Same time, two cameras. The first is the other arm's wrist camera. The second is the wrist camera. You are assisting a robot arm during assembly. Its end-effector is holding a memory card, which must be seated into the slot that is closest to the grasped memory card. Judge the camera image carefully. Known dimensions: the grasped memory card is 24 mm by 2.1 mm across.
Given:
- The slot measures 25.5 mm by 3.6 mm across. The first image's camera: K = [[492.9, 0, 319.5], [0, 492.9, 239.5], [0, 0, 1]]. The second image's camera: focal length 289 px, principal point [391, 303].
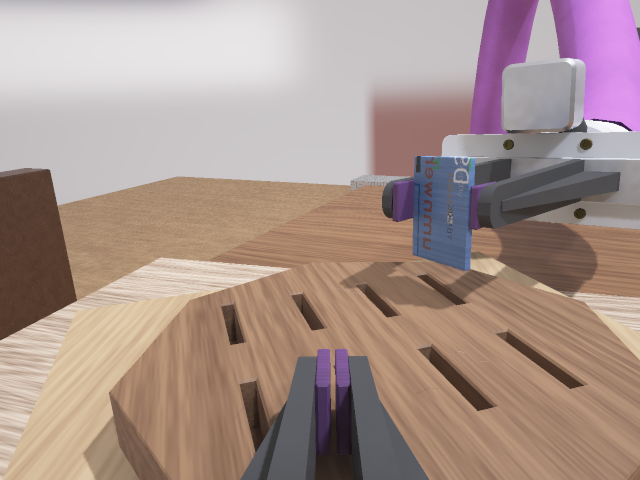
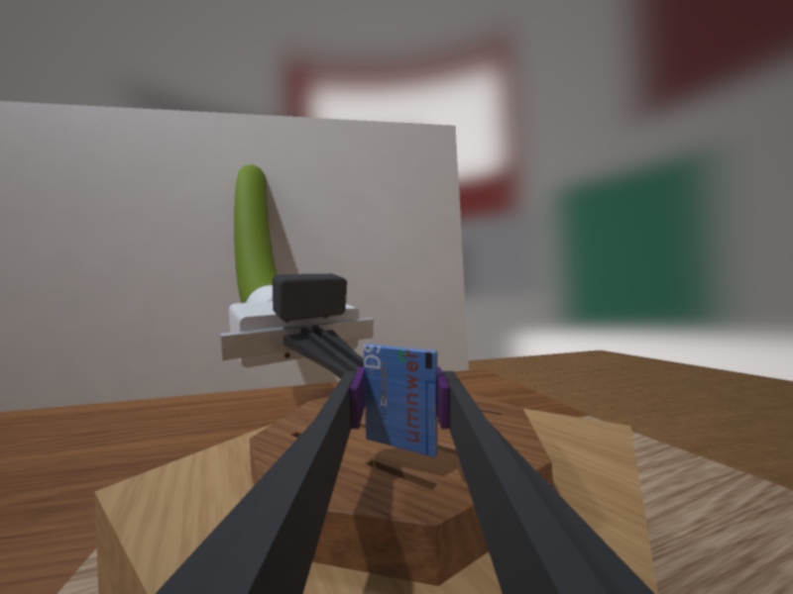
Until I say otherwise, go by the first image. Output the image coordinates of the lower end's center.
[439, 262]
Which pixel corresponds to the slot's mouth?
[440, 287]
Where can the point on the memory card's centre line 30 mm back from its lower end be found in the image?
[442, 163]
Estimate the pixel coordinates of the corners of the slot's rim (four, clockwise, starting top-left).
[416, 274], [426, 272], [468, 302], [457, 304]
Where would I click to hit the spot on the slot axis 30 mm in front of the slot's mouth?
[443, 192]
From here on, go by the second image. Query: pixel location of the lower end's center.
[400, 446]
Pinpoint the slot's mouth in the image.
[399, 472]
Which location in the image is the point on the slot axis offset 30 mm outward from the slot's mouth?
[394, 377]
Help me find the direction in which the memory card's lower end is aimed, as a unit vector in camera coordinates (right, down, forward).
[0.02, 1.00, 0.09]
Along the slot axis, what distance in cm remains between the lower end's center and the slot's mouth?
0.81 cm
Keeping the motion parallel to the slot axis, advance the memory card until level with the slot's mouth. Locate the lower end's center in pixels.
[401, 472]
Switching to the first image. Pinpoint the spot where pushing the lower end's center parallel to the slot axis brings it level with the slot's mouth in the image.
[438, 286]
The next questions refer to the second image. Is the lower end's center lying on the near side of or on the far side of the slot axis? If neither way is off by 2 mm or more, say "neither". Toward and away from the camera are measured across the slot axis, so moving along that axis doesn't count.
neither
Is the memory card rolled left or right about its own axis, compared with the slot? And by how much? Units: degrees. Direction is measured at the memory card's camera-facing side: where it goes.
right, 11°
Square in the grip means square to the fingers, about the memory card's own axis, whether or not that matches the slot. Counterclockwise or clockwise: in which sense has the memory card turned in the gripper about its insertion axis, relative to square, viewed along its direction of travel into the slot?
Clockwise
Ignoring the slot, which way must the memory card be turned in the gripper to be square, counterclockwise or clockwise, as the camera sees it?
It must be turned counterclockwise in the gripper.
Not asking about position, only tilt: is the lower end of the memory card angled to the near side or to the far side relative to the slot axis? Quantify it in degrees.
far side, 6°
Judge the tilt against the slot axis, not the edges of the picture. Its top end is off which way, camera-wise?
Toward the camera.
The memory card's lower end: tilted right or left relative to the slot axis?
left
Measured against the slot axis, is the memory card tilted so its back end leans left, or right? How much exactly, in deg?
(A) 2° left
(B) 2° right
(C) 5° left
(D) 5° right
B
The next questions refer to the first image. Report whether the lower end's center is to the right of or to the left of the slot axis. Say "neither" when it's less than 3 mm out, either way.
neither
